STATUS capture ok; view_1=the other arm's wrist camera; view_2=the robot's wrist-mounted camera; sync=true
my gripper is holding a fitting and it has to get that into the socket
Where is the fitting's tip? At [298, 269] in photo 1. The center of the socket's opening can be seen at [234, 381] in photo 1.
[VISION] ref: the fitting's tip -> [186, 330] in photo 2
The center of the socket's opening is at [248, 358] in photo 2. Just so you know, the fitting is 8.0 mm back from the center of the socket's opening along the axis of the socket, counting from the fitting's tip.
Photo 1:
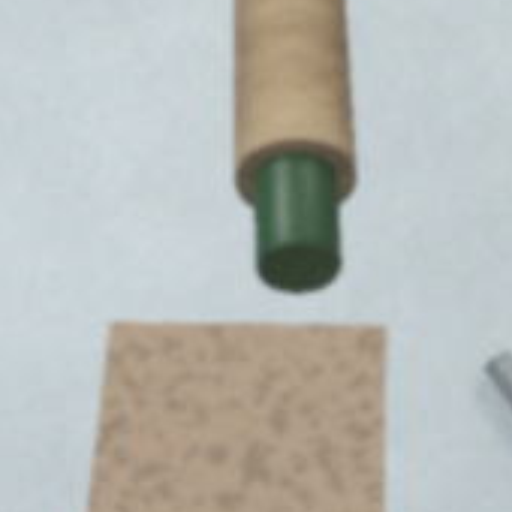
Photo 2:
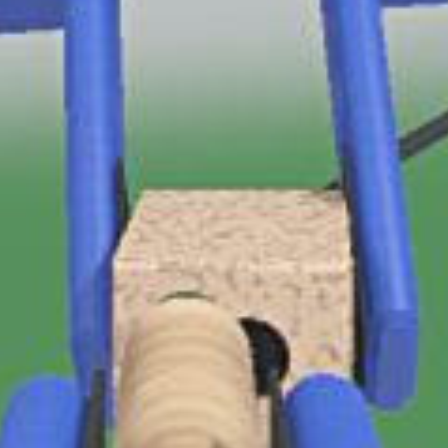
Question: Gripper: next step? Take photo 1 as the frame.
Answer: Tilt the fitting's tail end 4° right, pivoting on its tip. Move the fitting 5 mm left and 5 mm away from the camera. Then push it straight in.
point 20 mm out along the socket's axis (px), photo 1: [247, 192]
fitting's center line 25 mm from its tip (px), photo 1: [291, 49]
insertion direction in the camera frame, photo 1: [-0.06, 0.84, -0.54]
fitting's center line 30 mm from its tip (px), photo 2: [187, 436]
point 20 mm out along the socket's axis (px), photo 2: [240, 424]
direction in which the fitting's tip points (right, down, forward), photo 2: [-0.01, -0.16, 0.99]
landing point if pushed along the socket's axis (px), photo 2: [191, 308]
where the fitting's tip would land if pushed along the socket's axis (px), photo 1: [295, 349]
